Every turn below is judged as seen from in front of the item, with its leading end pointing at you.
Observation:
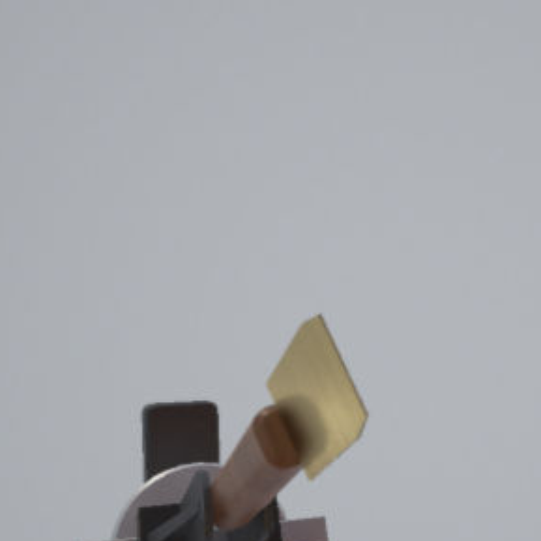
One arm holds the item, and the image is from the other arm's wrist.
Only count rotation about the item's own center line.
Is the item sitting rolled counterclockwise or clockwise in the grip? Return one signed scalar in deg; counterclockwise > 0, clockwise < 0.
17
